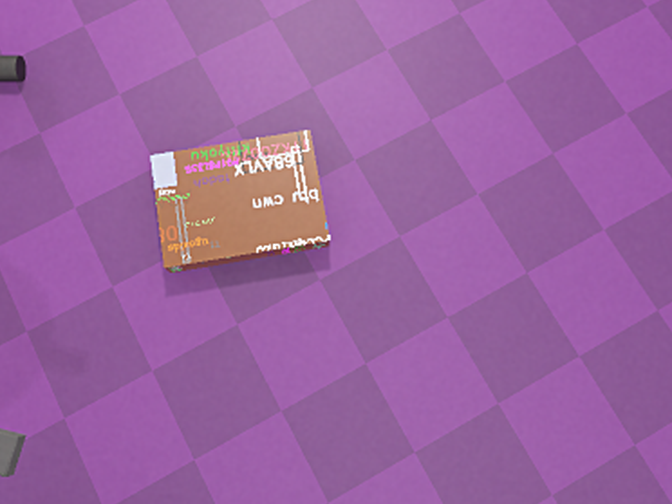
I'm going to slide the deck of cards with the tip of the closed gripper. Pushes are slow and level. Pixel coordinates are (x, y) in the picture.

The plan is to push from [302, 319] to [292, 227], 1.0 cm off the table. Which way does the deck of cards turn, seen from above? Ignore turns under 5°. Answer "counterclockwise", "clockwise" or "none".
counterclockwise

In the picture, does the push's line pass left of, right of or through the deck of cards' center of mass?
Right of it

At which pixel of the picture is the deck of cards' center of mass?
[240, 201]
